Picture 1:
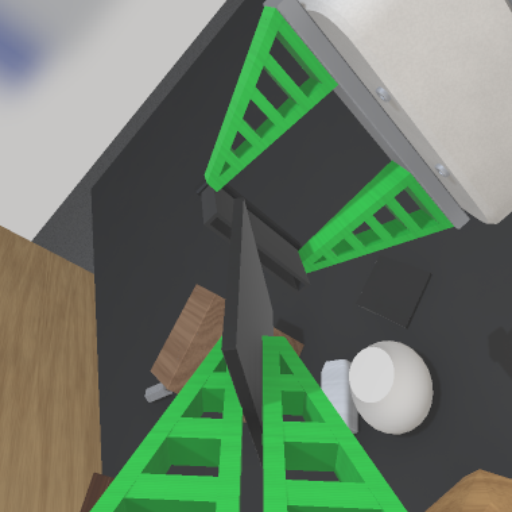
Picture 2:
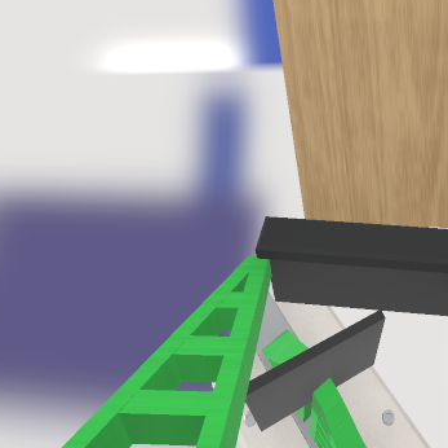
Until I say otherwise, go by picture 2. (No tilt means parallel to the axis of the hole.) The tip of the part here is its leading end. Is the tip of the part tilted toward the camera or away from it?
toward
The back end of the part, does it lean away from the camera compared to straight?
Yes
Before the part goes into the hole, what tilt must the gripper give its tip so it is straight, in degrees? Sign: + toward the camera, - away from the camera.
-9°
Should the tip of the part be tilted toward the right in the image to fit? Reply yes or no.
no
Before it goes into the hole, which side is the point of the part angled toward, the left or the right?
It's angled toward the right.
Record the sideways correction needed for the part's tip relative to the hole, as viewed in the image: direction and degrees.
Left, 2°
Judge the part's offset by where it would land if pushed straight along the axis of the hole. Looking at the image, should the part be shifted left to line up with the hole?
No
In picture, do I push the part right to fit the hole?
Yes
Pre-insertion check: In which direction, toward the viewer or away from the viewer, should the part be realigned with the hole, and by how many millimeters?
Away from the viewer, 3.5 mm
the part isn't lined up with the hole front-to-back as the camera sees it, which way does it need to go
back, away from the camera
